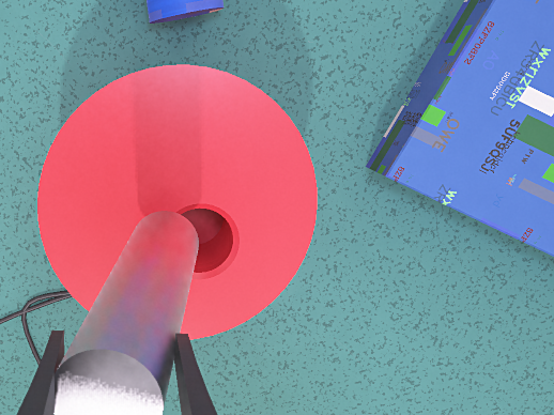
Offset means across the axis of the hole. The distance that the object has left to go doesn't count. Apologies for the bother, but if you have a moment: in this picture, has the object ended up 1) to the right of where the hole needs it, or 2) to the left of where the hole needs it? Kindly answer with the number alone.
2

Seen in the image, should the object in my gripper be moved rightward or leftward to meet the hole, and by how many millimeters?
Rightward, 12.5 mm

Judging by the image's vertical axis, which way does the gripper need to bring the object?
Down

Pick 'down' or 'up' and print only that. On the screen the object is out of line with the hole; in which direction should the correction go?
down

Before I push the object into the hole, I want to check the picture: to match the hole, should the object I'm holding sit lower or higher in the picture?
lower

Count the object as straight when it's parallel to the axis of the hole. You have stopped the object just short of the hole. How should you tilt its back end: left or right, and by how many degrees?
Right, 6°

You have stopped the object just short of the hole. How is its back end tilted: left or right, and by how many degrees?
Left, 6°

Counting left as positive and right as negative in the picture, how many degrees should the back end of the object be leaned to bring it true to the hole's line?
-6°

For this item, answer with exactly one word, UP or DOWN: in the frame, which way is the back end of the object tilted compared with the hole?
DOWN

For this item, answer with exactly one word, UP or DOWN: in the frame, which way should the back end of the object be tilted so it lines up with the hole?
UP
